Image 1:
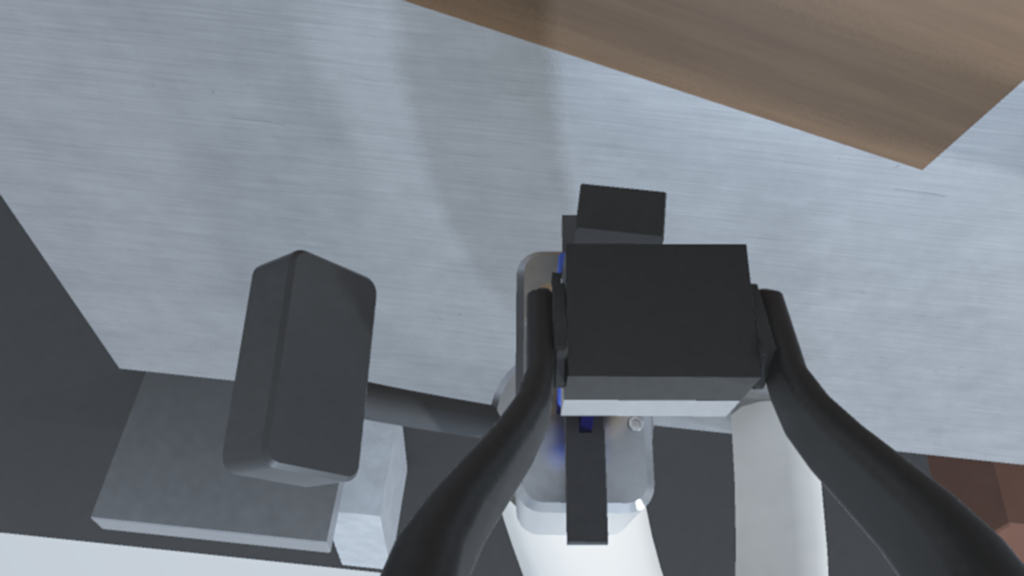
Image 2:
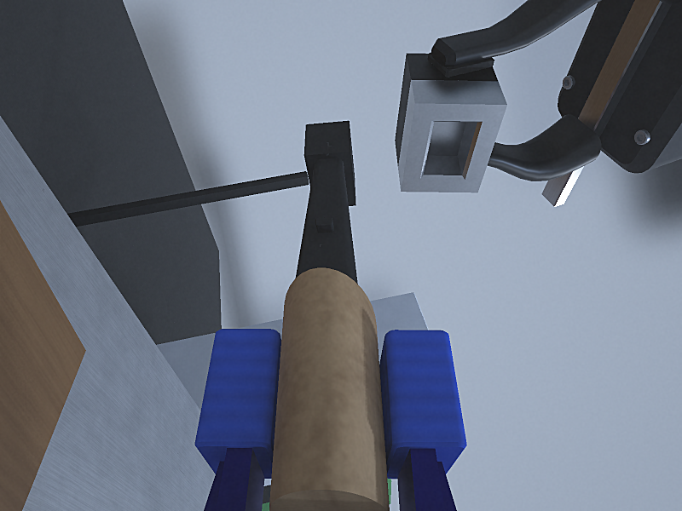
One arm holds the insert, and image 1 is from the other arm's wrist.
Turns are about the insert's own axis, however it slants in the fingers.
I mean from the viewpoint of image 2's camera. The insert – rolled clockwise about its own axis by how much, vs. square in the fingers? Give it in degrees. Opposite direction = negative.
-7
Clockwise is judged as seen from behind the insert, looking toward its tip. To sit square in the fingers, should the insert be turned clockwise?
yes
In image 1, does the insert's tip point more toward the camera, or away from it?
toward
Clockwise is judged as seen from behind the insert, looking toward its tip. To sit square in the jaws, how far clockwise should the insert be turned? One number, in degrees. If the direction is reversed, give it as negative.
7
